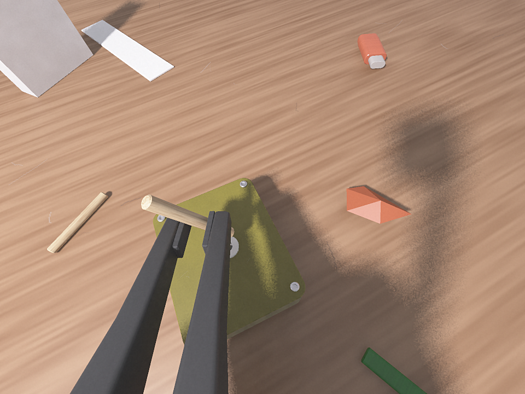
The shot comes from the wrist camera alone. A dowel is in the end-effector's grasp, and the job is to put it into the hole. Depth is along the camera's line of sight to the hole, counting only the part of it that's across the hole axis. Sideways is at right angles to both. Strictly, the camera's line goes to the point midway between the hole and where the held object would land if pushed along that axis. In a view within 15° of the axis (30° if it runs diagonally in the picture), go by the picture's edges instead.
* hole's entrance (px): (226, 246)
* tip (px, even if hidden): (230, 232)
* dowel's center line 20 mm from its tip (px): (202, 222)
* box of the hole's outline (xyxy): [221, 241, 232, 251]
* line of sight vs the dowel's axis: 41°
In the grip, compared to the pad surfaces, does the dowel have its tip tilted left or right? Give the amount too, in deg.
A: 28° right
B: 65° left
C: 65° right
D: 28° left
A
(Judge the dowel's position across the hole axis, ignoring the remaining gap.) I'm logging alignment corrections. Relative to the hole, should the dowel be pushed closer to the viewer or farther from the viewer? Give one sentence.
It should be pushed closer to the viewer.
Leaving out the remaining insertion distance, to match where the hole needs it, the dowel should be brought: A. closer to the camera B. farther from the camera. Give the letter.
A
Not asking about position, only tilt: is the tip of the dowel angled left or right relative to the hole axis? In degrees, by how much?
26° right
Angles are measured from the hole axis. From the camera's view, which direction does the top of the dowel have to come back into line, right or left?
Right
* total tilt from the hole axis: 28°
